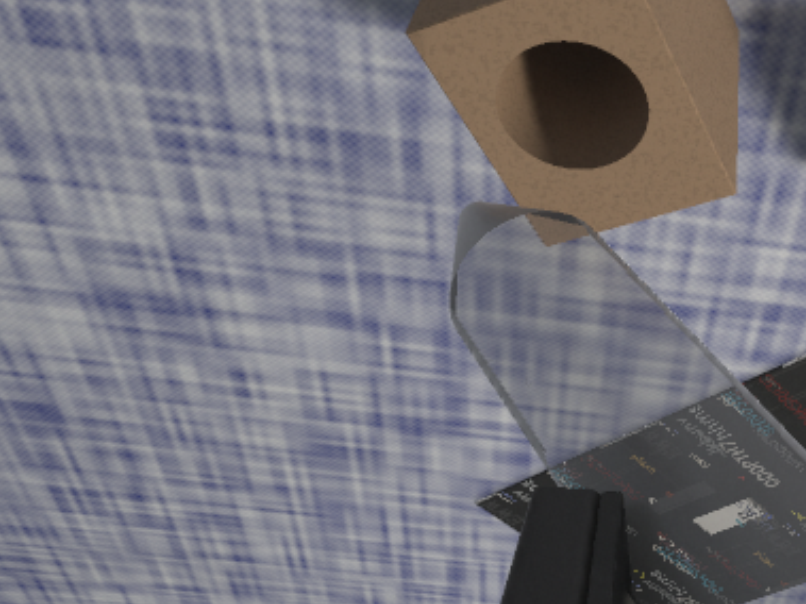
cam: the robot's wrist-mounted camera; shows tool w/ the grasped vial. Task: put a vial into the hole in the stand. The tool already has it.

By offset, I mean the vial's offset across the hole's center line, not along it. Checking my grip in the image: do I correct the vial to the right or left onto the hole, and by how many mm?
Right, 9.3 mm
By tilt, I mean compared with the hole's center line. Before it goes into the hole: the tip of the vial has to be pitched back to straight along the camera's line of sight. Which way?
Toward the lens
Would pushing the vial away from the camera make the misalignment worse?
Yes
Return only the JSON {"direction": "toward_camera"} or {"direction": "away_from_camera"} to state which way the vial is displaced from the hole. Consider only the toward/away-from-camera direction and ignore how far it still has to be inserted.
{"direction": "away_from_camera"}
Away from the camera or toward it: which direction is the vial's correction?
Toward the camera.
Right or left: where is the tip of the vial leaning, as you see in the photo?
left
